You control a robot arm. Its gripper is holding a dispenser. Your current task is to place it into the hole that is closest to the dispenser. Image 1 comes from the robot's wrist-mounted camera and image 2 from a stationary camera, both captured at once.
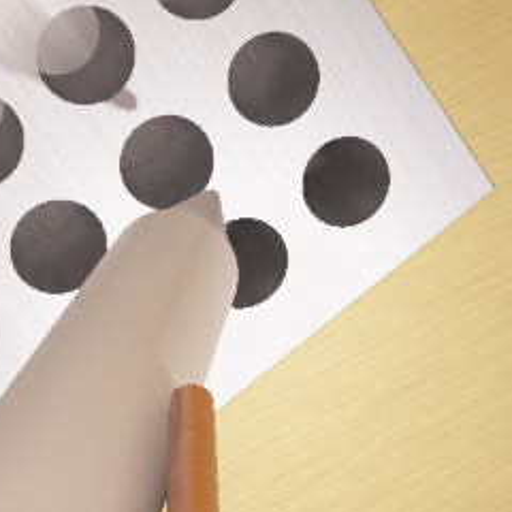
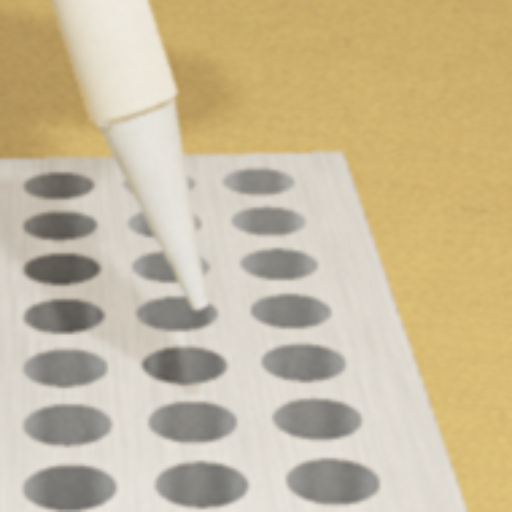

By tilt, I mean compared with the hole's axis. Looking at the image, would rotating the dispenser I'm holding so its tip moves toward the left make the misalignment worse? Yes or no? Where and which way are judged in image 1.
No
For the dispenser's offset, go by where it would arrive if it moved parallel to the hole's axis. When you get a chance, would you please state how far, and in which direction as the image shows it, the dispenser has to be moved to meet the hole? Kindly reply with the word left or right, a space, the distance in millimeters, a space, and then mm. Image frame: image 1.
left 1 mm
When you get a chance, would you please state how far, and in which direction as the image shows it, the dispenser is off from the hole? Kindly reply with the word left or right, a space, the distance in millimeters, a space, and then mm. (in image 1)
right 1 mm
